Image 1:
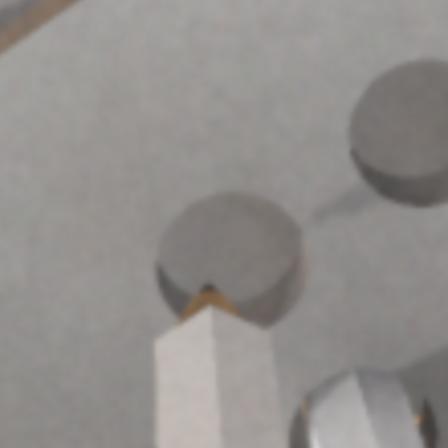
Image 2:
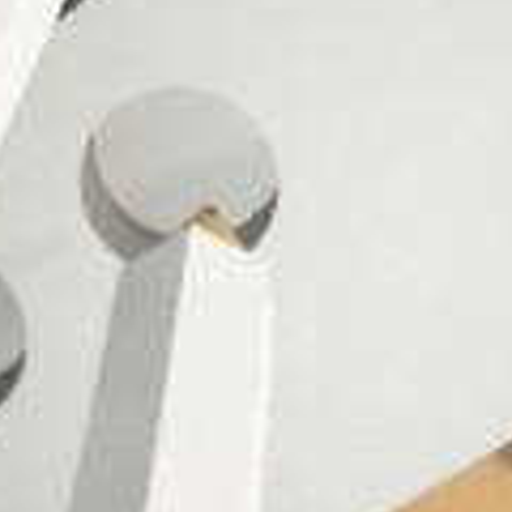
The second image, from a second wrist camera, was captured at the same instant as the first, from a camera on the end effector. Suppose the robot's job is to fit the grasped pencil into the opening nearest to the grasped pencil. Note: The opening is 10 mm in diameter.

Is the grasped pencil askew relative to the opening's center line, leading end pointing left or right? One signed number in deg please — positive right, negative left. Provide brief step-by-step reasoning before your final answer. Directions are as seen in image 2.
Leading end at (209, 213)
30 mm back along its center line: (176, 440)
If it were straight, that would be at (155, 440)
The difference has a component of 20.5 px right
At about 24.92 px/mm, that's 20.5 / 24.92 = 0.8 mm
Its tail end leans asin(0.8 / 30) = 2° that way, so its leading end points left
=> -2
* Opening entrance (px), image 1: (233, 265)
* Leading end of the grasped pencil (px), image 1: (208, 289)
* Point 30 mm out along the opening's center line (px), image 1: (268, 442)
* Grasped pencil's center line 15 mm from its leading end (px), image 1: (215, 375)
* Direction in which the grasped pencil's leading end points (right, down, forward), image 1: [-0.13, -0.27, 0.95]
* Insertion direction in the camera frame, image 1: [-0.15, -0.27, 0.95]
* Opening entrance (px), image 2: (179, 183)
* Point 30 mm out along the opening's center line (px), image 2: (120, 397)
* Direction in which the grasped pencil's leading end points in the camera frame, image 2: [0.03, -0.20, 0.98]
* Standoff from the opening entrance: 4.6 mm
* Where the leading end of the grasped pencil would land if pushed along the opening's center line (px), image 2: (216, 184)
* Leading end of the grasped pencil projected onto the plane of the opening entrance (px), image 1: (204, 266)

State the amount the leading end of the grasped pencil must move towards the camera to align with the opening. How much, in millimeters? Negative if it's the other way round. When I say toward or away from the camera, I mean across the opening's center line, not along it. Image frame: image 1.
-0.3
